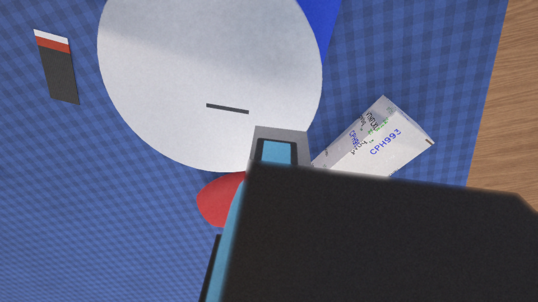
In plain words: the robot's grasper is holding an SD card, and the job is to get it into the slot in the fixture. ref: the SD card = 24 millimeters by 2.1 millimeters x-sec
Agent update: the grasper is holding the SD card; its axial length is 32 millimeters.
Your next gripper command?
Roll the SD card 3 deg clockwise, as seen from its back end. Move the SD card 28.8 mm to the left and 9.9 mm further from the camera. Then slide it straight in.

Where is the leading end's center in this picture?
(280, 130)

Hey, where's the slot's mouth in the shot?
(227, 108)

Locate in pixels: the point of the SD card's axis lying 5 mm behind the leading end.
(280, 135)

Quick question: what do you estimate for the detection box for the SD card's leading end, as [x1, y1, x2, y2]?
[254, 125, 306, 135]

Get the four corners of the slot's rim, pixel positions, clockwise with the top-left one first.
(206, 103), (249, 110), (248, 114), (206, 107)

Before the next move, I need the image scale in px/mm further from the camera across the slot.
1.6

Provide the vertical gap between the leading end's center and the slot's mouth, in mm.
27.9 mm

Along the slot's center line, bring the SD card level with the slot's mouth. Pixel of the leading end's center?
(281, 104)

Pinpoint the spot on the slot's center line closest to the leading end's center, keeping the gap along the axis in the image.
(217, 134)
